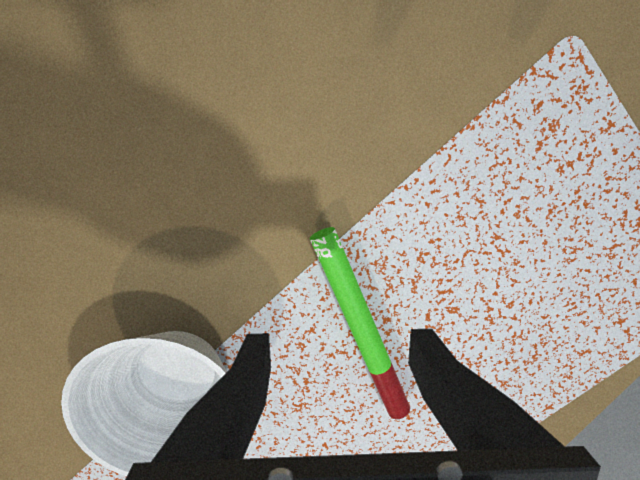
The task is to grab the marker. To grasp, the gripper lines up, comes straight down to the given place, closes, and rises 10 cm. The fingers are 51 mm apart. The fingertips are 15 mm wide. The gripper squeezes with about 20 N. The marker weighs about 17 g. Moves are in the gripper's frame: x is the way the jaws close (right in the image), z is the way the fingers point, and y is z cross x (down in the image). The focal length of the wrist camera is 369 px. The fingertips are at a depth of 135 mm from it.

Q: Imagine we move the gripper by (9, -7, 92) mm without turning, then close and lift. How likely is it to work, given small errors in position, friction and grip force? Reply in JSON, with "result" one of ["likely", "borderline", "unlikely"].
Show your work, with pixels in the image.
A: Open fingertips: (300, 247) and (385, 245)
Their height above the table: 6 mm
Way in: clear.
The fingers overlap it by 10 mm from their tips.
Width at the pads: 20 mm
Once gripped, the pads press on it head-on.
Weight: about 17 g
Center of mass: (364, 329), 61 mm horizontally from the middle of where it's gripped
The pads can hold that.
Answer: {"result": "likely"}

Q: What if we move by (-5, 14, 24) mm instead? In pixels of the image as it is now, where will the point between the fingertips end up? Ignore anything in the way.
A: (323, 344)

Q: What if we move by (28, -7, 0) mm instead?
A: (417, 330)

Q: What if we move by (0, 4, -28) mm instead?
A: (348, 416)

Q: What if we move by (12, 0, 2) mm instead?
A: (372, 345)
